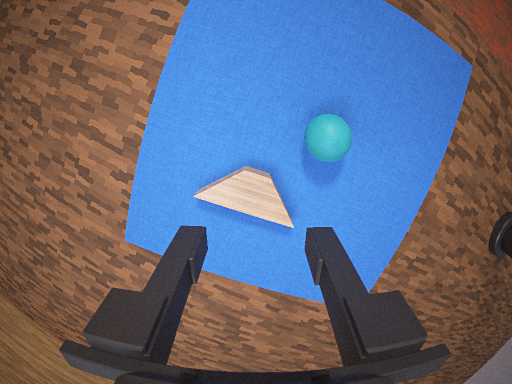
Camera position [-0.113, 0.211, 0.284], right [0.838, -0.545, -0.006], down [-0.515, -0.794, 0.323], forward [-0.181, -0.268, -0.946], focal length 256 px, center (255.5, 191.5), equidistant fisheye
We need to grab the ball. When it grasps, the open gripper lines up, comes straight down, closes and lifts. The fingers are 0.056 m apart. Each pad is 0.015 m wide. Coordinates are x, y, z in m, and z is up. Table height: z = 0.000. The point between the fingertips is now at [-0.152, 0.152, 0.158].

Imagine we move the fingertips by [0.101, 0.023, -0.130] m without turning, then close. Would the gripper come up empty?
Yes

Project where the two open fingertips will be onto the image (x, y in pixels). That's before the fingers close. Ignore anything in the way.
[301, 105] and [354, 109]

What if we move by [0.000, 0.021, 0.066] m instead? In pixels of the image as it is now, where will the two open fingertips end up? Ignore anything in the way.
[136, 284] and [307, 291]

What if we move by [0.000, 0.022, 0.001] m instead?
[183, 208] and [286, 209]

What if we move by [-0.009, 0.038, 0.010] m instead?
[147, 199] and [255, 200]

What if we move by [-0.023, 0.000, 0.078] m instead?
[129, 361] and [280, 375]
